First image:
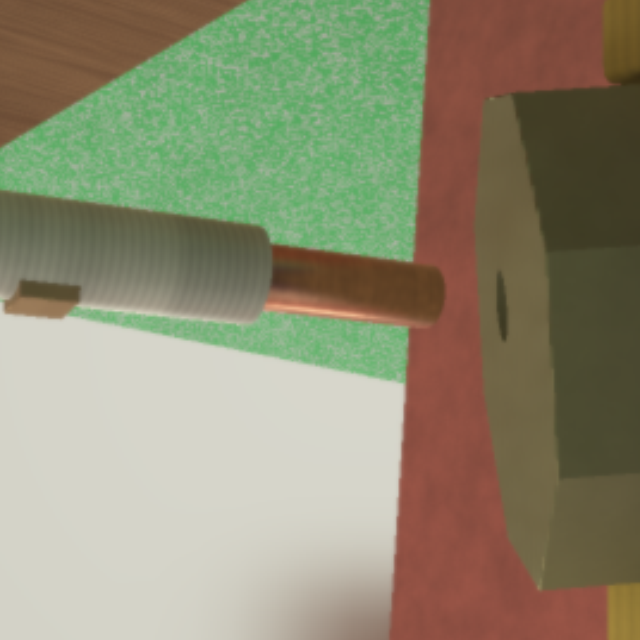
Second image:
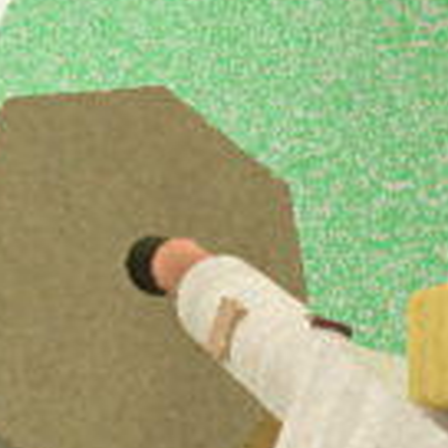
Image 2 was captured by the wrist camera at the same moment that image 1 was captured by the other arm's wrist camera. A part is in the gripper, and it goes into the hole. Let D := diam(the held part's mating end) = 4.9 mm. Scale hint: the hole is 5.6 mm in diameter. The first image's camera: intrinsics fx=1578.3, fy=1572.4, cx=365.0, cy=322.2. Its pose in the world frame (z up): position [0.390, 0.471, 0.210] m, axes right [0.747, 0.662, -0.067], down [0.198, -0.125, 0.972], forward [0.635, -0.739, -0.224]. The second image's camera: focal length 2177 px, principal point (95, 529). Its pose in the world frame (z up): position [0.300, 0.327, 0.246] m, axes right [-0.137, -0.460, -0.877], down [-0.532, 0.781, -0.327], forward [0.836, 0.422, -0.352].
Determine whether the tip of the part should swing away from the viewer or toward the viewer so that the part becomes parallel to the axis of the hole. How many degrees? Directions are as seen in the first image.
24° toward
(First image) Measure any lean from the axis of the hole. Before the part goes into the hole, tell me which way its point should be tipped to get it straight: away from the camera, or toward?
Toward
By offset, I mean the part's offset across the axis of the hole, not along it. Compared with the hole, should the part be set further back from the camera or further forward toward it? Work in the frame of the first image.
Further back
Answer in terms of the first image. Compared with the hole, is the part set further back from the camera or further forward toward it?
Further forward
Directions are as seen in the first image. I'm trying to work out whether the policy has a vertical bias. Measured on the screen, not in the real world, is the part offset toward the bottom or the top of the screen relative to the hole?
Top
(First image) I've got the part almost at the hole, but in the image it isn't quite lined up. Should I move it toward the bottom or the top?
bottom
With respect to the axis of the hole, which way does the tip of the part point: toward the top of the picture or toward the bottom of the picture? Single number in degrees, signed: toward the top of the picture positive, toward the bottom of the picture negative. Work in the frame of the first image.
-10
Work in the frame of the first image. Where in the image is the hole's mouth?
(501, 305)
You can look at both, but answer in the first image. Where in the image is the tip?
(429, 296)
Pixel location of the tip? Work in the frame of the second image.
(179, 265)
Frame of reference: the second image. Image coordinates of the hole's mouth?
(156, 265)
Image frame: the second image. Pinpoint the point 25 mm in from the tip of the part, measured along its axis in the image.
(253, 328)
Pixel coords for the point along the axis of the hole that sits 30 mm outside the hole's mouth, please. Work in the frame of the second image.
(270, 167)
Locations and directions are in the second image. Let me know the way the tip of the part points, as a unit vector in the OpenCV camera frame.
[-0.19, -0.30, 0.93]
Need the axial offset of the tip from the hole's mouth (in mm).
5.6
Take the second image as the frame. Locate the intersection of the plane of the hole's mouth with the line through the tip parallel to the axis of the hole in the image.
(161, 281)
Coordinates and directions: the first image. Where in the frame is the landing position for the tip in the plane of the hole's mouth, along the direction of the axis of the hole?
(502, 291)
